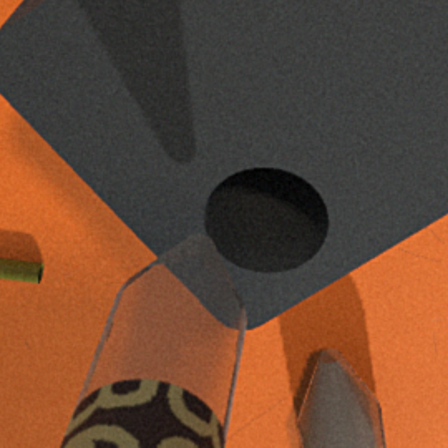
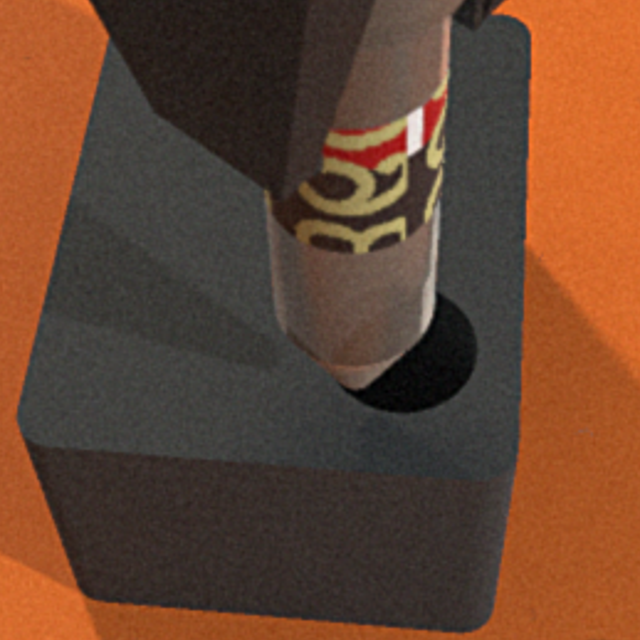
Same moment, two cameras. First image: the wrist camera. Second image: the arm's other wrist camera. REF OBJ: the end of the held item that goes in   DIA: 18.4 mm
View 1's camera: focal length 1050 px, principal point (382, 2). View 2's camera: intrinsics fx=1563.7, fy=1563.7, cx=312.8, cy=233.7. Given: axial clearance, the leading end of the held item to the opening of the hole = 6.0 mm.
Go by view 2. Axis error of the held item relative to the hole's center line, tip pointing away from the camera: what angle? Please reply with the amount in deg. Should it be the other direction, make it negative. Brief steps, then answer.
If it were straight, the held item would be seen about 31° from end-on
It's seen about 31° from end-on
Its tail end leans 31 - 31 = 0°
Answer: 0

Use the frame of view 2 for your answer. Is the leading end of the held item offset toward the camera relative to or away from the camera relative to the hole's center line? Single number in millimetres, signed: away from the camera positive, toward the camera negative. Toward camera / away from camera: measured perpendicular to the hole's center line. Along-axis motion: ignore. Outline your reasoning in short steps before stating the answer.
View 2: tip at (355, 372), hole at (401, 347)
View 1: tip at (199, 246), hole at (266, 221)
Let g be the gap along the axis, d the offset away from view 2's camera, and s the offset to the right in view 2
s ≈ -5.8 mm
In view 2 it looks -3.3 mm out along the axis: 0.53 g + 0.85 d + 0.02 s = -3.3
In view 1 it looks 5.2 mm out along the axis: 0.57 g - 0.64 d + 0.52 s = 5.2
Solving: g = 6.0 mm, d = -7.5 mm
Answer: -7.5
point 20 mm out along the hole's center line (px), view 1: (251, 304)
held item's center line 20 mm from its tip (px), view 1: (175, 335)
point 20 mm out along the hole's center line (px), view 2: (404, 257)
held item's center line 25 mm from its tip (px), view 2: (353, 255)
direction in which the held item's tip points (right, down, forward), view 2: [0.03, 0.59, 0.81]
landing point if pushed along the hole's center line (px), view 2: (355, 397)
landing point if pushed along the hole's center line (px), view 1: (205, 223)

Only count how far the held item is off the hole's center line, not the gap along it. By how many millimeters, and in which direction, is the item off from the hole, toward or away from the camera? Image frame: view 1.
2.6 mm away from the camera

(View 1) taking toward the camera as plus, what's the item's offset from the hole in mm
-2.6 mm
